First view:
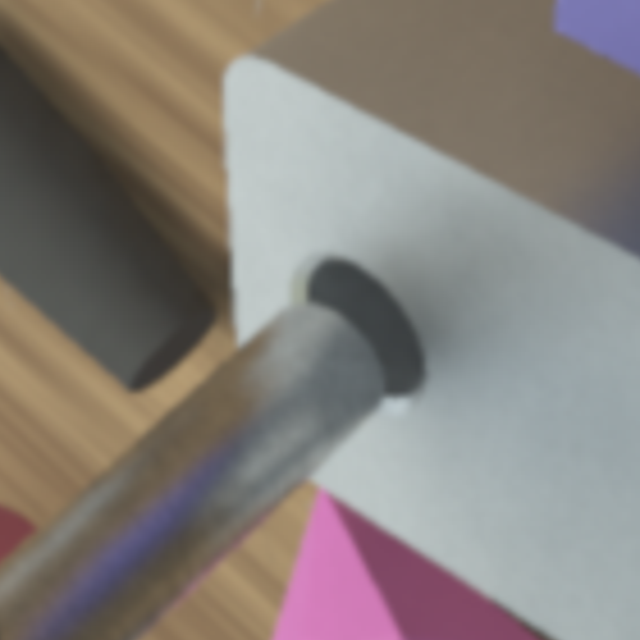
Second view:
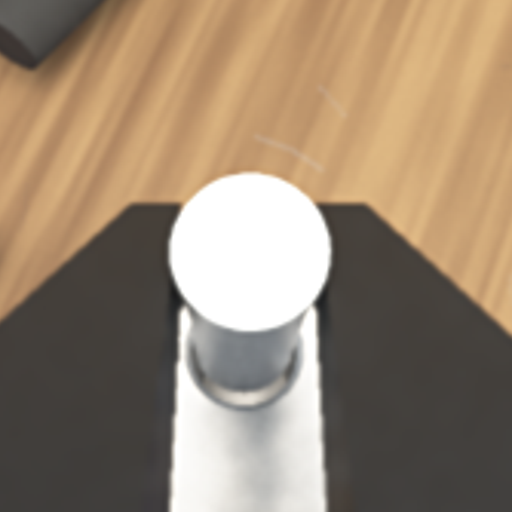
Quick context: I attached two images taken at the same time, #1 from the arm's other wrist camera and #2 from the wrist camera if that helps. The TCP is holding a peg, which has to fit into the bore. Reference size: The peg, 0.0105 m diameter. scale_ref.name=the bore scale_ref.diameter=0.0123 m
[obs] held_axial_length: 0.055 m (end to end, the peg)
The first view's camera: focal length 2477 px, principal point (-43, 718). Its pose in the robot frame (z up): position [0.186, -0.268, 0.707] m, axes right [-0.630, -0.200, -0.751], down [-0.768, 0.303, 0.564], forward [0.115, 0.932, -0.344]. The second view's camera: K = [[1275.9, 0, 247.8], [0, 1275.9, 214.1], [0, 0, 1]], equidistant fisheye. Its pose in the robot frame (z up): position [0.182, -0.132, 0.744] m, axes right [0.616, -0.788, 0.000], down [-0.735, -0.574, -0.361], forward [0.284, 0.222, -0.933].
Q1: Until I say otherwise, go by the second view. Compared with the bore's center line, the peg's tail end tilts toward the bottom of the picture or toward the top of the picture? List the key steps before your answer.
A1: Tip at (243, 345)
50 mm back along its center line: (249, 264)
If it were straight, that would be at (241, 166)
The difference has a component of 95.4 px toward the bottom of the picture
At about 12.84 px/mm, that's 95.4 / 12.84 = 7.4 mm
Its tail end leans asin(7.4 / 50) = 9° that way, so its tip points toward the top of the picture
=> down
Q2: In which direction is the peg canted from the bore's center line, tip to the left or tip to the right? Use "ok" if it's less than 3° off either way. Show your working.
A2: Tip at (243, 345)
50 mm back along its center line: (249, 264)
If it were straight, that would be at (241, 166)
The difference has a component of 7.8 px to the right
At about 13.77 px/mm, that's 7.8 / 13.77 = 0.6 mm
Its tail end leans asin(0.6 / 50) = 1° that way, so its tip points to the left
=> ok
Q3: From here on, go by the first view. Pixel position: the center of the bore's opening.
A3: (356, 335)
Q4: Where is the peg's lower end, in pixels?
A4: (326, 363)
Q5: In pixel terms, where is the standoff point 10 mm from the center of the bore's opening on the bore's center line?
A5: (263, 403)
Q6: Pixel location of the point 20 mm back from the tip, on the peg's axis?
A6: (161, 517)
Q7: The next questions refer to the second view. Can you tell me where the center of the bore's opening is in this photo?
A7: (243, 350)
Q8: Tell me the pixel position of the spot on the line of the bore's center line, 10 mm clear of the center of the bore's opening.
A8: (243, 326)
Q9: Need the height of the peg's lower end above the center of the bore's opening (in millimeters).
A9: 3.9 mm
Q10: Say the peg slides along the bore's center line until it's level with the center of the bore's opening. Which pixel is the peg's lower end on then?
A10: (243, 354)
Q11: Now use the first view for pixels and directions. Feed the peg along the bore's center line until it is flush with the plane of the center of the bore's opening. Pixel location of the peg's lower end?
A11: (361, 337)
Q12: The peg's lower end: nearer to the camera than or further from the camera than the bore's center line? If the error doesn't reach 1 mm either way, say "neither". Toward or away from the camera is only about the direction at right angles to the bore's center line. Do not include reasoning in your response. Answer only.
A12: neither
